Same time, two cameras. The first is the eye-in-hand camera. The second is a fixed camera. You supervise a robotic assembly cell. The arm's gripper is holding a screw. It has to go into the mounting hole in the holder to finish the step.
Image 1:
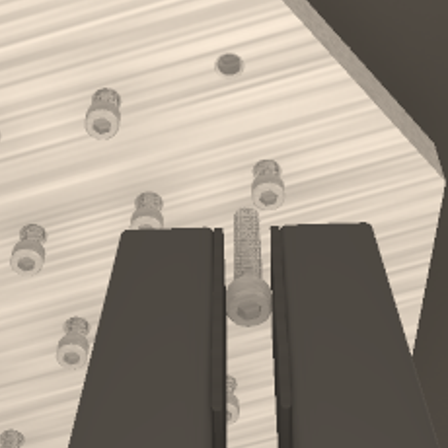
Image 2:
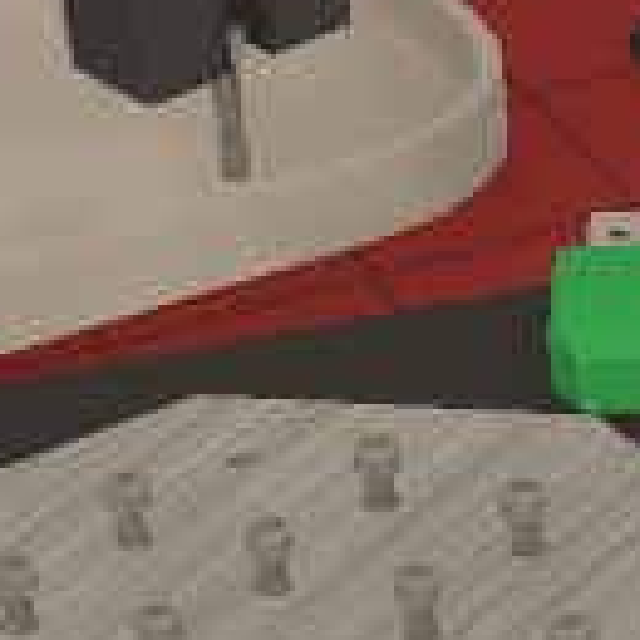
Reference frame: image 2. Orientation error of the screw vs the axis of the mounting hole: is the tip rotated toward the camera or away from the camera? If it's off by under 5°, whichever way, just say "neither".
neither

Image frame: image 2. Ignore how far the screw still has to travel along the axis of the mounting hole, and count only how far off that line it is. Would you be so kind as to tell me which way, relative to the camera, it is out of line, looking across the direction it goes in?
Toward the camera

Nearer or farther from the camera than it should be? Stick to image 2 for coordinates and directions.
nearer
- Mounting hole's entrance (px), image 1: (229, 66)
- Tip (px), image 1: (246, 216)
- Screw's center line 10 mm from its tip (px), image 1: (247, 271)
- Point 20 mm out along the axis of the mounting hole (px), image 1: (229, 142)
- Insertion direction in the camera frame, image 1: [-0.04, -0.42, 0.90]
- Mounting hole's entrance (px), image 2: (240, 456)
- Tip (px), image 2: (236, 175)
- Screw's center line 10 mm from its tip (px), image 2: (226, 86)
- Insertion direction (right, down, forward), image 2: [0.11, 0.92, 0.37]
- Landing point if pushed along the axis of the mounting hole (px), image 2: (267, 458)
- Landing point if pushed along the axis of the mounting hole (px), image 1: (242, 80)
